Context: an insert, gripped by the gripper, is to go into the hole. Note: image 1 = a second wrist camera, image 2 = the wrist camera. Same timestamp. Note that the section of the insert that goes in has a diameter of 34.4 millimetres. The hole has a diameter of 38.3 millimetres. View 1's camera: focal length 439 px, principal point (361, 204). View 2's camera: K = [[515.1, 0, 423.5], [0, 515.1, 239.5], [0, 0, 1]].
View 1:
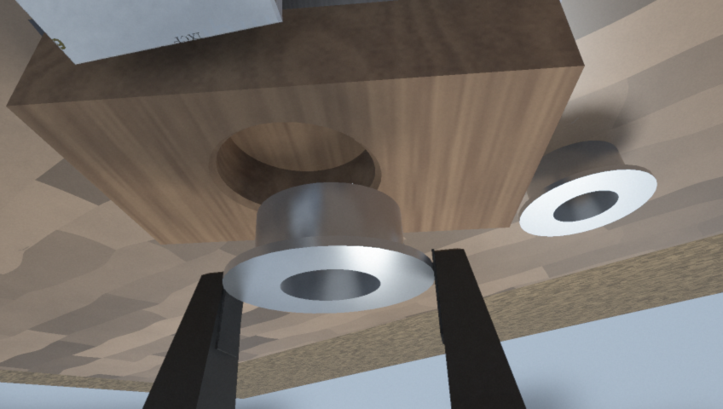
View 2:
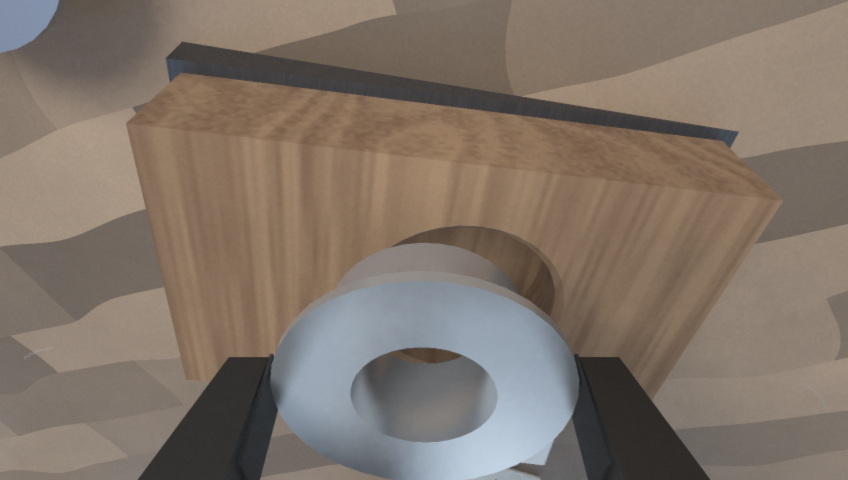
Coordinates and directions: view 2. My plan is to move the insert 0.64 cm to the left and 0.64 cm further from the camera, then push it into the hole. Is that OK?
Not yet. That move goes the wrong way. Swing the insert's tail end 2° further from the camera, pivoting on its leading end. Shift the insert 0.64 cm to the right and 0.64 cm further from the camera. Then push it straight in.
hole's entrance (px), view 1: (296, 178)
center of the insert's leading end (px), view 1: (329, 219)
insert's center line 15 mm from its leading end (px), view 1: (330, 278)
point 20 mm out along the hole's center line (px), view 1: (291, 254)
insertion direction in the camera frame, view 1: [-0.02, -0.86, 0.50]
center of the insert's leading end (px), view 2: (426, 321)
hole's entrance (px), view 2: (459, 309)
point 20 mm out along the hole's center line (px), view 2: (466, 393)
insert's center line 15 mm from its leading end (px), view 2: (424, 389)
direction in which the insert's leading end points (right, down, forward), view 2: [0.02, -0.57, 0.82]
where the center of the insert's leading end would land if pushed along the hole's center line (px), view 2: (426, 287)
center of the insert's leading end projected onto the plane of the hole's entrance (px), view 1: (330, 187)
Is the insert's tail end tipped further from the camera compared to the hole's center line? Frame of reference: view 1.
yes
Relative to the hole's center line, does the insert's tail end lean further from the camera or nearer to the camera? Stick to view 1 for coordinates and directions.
further
